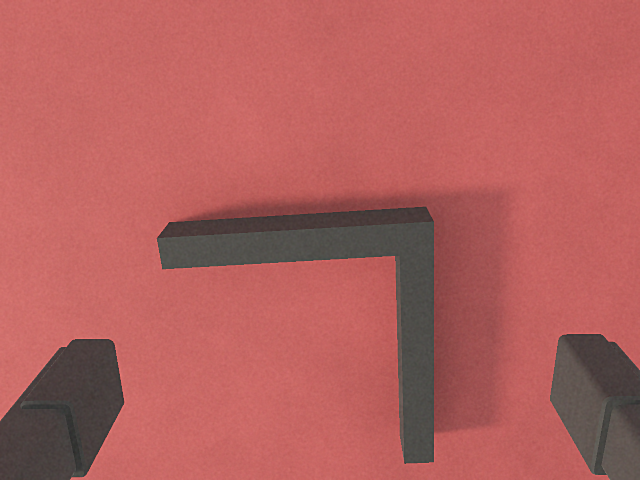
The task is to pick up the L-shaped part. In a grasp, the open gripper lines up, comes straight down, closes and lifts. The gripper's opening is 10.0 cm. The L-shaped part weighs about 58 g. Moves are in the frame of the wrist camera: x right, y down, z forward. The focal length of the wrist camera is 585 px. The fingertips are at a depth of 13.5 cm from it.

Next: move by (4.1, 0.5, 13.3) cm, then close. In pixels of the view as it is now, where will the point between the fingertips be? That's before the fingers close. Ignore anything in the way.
(416, 317)

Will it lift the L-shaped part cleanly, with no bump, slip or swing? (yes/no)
yes

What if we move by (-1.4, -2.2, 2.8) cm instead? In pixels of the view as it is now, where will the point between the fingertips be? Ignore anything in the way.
(283, 269)

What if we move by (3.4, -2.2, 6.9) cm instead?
(426, 262)

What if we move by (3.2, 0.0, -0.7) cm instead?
(480, 378)

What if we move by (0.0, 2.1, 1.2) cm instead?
(332, 442)

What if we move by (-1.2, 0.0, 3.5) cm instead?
(289, 344)

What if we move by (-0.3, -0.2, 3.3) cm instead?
(320, 336)

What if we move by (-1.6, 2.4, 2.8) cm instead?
(274, 435)
